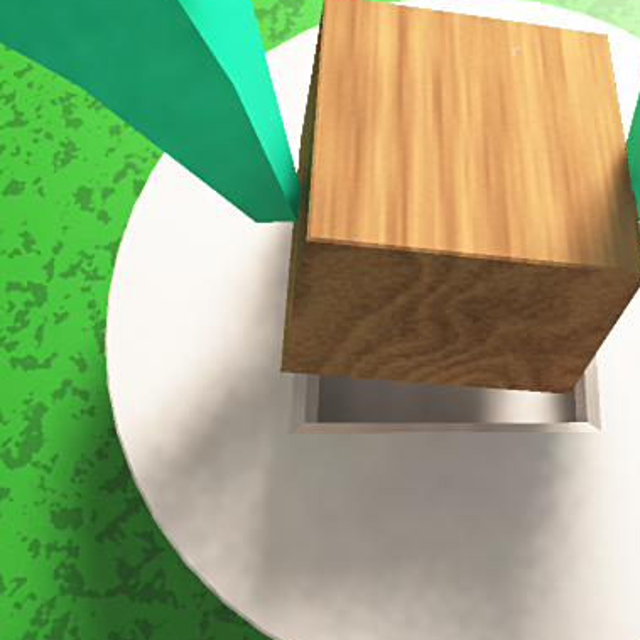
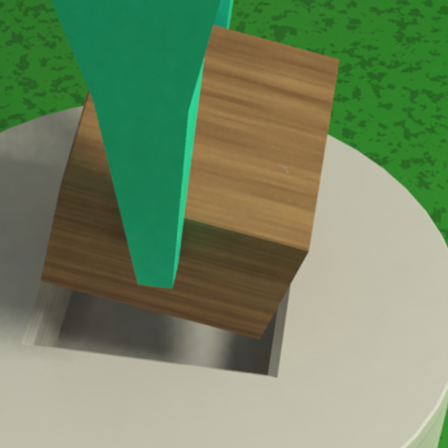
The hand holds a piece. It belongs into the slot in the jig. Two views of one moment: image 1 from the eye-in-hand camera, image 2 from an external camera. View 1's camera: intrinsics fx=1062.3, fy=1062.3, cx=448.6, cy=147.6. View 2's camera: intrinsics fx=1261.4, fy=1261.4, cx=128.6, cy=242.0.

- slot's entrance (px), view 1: (445, 283)
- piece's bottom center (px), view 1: (426, 261)
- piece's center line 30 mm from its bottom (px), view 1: (466, 148)
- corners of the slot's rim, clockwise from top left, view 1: (318, 162), (573, 161), (588, 420), (302, 420)
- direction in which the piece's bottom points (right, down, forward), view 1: [-0.21, 0.62, 0.75]
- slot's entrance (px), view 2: (169, 269)
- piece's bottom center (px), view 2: (171, 218)
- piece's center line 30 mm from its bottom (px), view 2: (201, 135)
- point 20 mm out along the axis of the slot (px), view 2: (169, 199)
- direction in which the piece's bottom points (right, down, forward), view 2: [-0.16, 0.50, 0.85]
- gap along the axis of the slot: 0.0118 m
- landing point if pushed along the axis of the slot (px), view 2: (171, 259)
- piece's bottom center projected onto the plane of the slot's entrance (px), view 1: (428, 284)
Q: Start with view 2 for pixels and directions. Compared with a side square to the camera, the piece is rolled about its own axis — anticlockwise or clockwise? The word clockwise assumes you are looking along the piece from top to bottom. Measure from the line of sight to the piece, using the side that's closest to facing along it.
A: anticlockwise
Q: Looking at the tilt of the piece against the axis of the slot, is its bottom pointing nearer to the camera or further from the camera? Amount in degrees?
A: further, 15°
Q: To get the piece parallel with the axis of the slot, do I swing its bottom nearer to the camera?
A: yes
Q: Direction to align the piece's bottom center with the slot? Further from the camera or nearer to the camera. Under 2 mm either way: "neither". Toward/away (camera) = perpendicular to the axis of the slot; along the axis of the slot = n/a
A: nearer
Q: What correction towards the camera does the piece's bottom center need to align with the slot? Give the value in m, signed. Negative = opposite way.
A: 0.0030
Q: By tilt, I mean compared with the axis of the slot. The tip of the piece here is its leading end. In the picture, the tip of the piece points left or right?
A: left
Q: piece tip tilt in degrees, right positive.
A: -11
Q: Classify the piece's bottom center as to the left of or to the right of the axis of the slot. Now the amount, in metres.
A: right, 0.0004 m
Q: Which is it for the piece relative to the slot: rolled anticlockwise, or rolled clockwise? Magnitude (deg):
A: 0°
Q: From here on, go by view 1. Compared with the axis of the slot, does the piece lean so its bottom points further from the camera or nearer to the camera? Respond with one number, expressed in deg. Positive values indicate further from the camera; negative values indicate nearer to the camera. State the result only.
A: -13
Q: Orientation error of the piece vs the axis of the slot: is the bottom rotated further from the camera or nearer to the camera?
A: nearer
